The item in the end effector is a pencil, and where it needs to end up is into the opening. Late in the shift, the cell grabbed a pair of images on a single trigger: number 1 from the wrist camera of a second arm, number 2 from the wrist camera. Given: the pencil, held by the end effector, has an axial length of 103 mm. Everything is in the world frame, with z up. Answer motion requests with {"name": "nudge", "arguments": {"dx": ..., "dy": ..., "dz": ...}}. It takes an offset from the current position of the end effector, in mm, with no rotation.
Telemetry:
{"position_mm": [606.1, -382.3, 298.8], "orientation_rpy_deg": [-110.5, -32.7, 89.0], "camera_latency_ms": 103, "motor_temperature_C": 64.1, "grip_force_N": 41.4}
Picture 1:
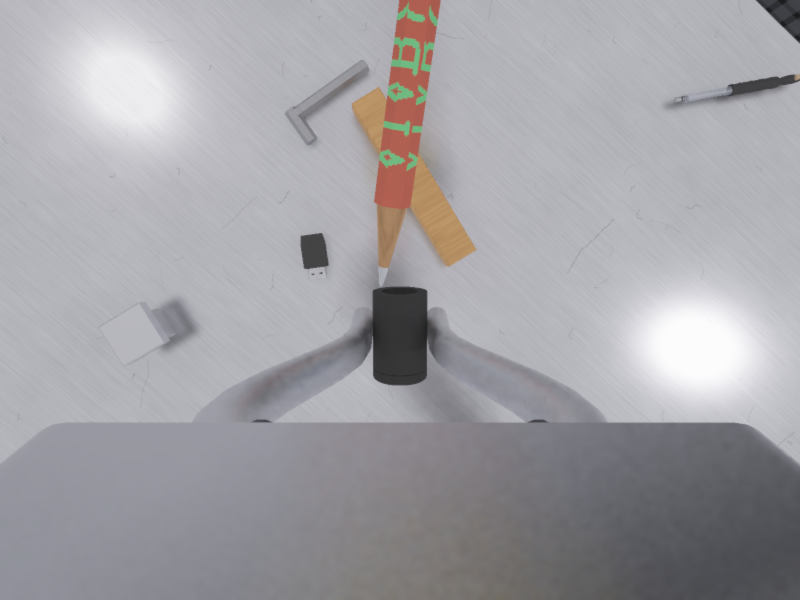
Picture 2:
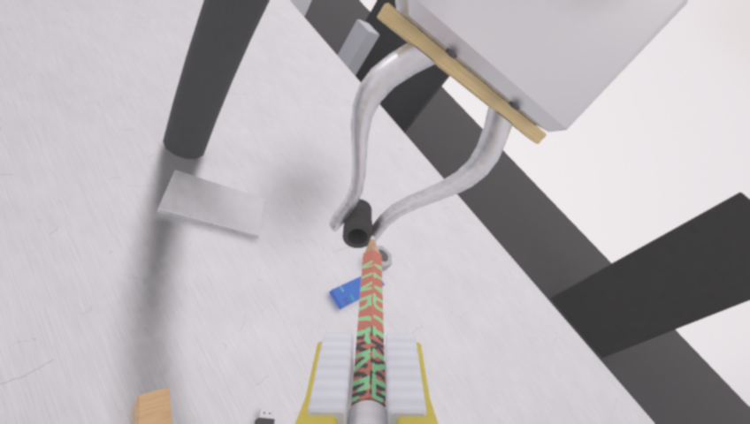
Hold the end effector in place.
{"name": "nudge", "arguments": {"dx": 0.0, "dy": 0.0, "dz": 0.0}}
